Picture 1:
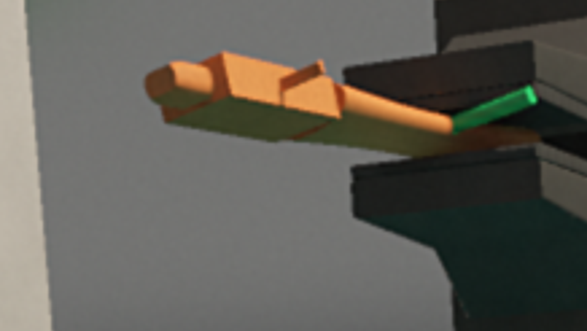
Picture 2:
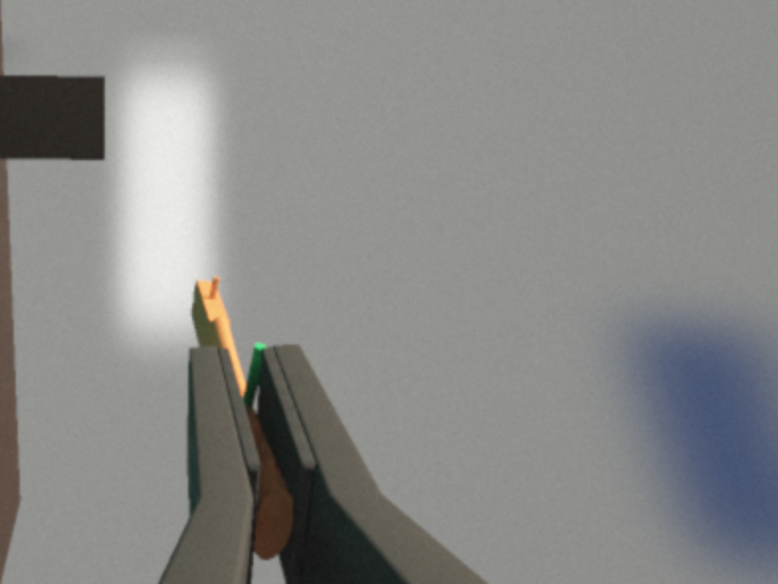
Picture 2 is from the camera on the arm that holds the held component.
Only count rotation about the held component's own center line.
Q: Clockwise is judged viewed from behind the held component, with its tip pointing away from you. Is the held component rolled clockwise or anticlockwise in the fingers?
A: Clockwise

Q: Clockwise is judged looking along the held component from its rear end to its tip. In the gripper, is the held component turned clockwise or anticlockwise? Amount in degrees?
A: 10.6 deg clockwise

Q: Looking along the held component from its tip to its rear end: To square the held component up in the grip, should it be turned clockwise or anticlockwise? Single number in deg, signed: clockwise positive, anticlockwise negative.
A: 10.6
